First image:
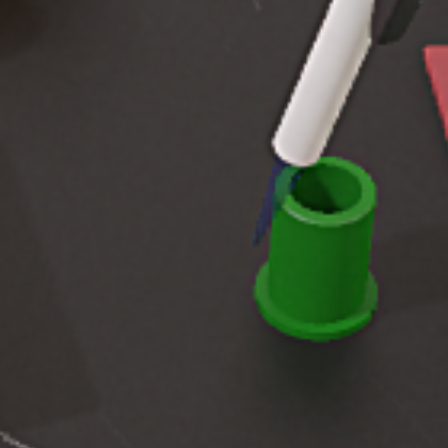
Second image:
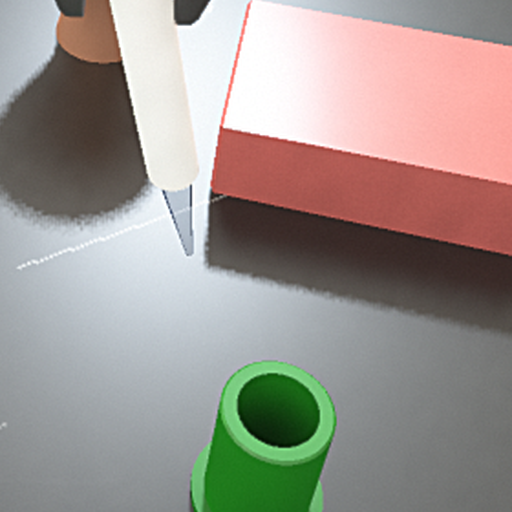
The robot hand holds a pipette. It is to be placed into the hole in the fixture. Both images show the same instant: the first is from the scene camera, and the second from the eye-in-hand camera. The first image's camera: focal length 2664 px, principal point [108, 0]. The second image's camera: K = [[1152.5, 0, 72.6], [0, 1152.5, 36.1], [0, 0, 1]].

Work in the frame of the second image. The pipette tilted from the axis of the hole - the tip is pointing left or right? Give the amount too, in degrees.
right, 9°
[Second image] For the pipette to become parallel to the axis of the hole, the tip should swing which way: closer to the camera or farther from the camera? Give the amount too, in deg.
closer, 11°
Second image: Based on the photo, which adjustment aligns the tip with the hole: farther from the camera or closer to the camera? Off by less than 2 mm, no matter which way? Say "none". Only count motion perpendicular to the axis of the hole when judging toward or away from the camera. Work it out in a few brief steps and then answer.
The second image: tip at [189, 253], hole at [278, 409]
The first image: tip at [255, 243], hole at [325, 188]
Let g be the gap along the axis, d the offset away from the second image's camera, and s the offset to the right in the second image
s ≈ -17.3 mm
In the second image it looks 17.8 mm out along the axis: 0.55 g + 0.83 d + 0.08 s = 17.8
In the first image it looks -9.6 mm out along the axis: 0.74 g - 0.25 d + 0.63 s = -9.6
Solving: g = 7.8 mm, d = 17.9 mm
Final answer: closer
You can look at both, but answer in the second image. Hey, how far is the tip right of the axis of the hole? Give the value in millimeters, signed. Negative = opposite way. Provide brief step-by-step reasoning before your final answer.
Tip at [189, 253], hole at [278, 409]
Gap along the axis ≈ 7.8 mm
Pushed straight in, it lands at [184, 284]
Its miss has a component of 116.5 px left
Scale that way ≈ 6.75 px/mm
Offset = 116.5 / 6.75 = 17.3 mm
Final answer: -17.3
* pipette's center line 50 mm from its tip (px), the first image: [350, 24]
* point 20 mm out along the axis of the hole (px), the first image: [334, 96]
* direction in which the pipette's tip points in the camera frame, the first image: [-0.23, 0.69, 0.69]
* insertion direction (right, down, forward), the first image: [-0.02, 0.78, 0.63]
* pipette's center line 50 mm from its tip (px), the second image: [149, 43]
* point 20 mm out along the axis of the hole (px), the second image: [300, 327]
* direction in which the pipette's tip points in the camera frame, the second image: [0.17, 0.65, 0.74]
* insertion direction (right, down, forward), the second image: [-0.03, 0.76, 0.65]
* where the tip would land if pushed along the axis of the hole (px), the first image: [252, 279]
